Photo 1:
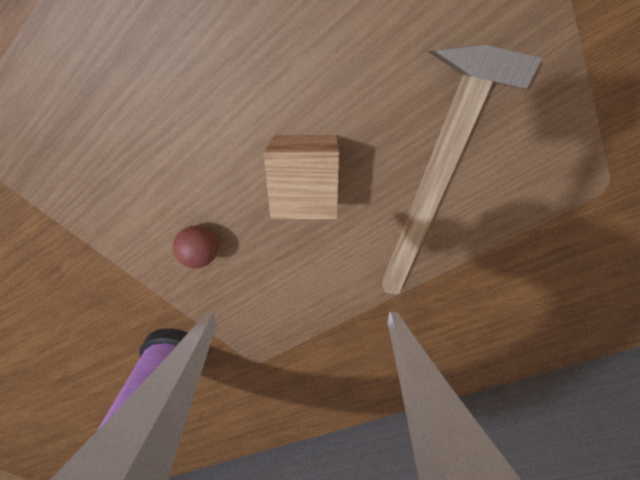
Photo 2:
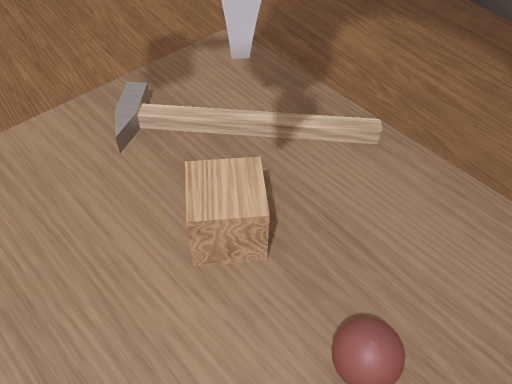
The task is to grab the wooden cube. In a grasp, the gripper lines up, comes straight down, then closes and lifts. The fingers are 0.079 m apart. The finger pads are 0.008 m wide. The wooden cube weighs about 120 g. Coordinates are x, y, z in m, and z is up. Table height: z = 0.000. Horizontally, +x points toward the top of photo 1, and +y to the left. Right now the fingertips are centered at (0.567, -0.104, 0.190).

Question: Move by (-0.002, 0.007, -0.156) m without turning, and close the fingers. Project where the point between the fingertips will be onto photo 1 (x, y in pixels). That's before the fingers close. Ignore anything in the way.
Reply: (303, 188)

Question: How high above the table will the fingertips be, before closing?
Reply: 0.034 m

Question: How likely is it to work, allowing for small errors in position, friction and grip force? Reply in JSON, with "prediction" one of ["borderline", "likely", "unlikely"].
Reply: {"prediction": "likely"}

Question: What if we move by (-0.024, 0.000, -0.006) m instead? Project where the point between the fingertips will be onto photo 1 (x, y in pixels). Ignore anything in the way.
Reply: (303, 342)

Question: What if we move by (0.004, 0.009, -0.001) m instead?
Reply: (281, 308)

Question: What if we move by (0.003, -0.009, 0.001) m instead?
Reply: (322, 313)

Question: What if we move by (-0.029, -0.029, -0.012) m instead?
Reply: (359, 339)

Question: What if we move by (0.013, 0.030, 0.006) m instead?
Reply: (227, 306)

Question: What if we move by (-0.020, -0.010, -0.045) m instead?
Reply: (323, 285)

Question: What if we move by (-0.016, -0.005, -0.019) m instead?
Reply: (314, 311)

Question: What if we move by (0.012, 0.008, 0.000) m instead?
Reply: (282, 298)
